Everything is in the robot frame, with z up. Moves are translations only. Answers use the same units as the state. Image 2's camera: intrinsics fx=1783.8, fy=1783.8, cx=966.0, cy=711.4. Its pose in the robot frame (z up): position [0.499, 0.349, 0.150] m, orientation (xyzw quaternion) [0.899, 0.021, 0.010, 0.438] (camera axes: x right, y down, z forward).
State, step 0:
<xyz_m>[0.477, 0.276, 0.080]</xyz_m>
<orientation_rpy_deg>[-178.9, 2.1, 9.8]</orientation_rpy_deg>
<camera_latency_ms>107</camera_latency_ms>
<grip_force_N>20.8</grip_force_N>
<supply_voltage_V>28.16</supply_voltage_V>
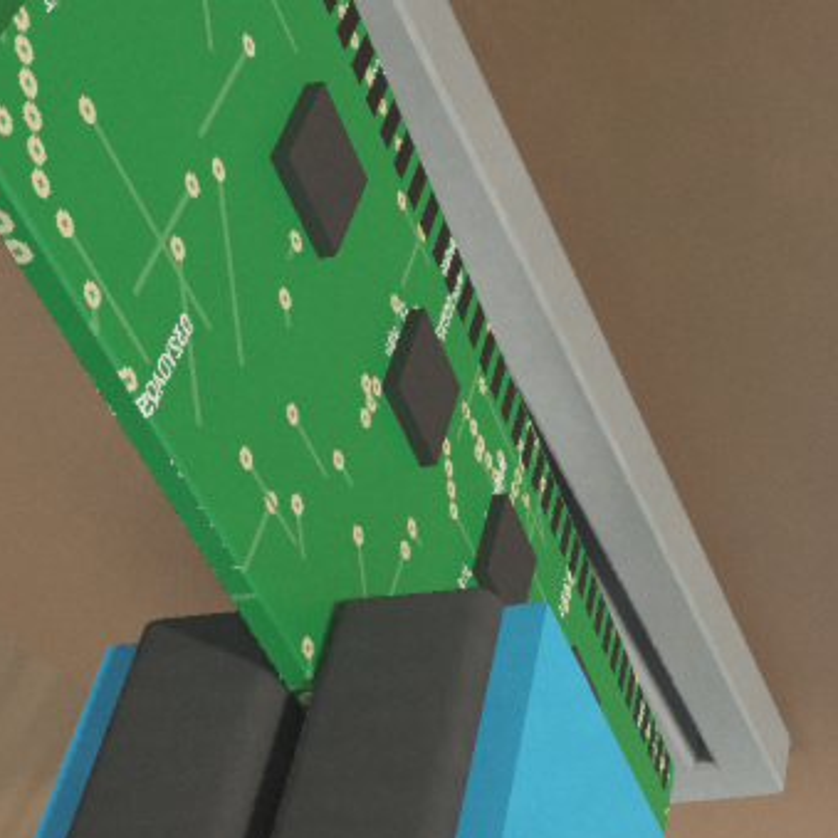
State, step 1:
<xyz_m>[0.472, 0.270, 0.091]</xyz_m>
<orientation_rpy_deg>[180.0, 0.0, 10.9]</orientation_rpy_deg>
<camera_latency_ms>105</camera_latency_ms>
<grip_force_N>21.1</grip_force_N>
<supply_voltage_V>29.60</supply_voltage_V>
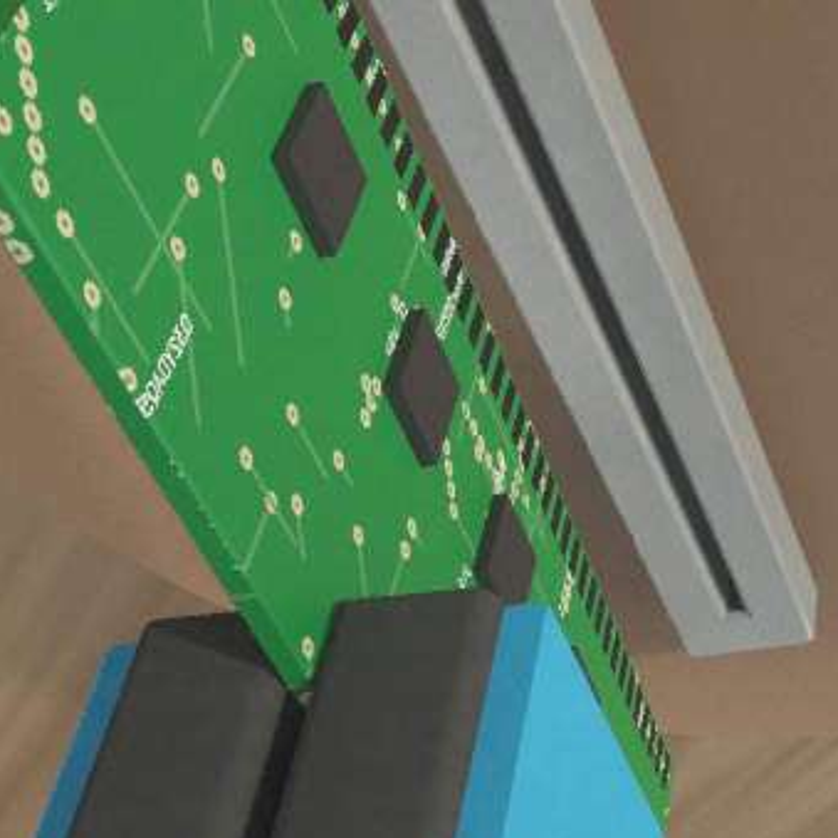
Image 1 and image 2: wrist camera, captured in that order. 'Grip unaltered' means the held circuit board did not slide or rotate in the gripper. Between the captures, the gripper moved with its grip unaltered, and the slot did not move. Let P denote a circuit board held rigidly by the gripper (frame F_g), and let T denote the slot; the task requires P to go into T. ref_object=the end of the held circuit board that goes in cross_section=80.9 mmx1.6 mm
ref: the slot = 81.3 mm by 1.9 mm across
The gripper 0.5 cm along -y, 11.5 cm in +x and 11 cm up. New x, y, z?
[0.587, 0.265, 0.201]
